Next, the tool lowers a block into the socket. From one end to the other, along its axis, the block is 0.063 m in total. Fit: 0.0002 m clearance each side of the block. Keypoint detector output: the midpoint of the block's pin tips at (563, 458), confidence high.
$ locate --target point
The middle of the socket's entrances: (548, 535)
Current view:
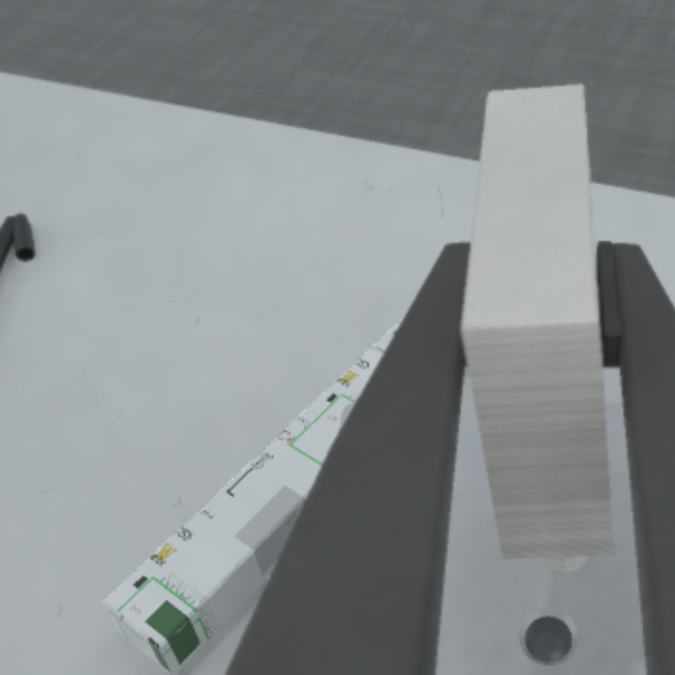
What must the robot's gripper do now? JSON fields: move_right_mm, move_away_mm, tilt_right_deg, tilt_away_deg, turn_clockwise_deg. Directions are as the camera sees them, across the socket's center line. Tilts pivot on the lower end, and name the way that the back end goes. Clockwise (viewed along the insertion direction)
{"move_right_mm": -2.6, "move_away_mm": -2.2, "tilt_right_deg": 5, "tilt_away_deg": -4, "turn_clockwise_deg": 0}
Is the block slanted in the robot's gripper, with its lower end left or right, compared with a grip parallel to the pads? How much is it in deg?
5 degrees right
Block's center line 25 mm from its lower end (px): (552, 363)
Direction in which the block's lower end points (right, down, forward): [0.10, 0.81, 0.57]
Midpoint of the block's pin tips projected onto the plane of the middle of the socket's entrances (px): (561, 526)
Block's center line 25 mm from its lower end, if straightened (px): (566, 370)
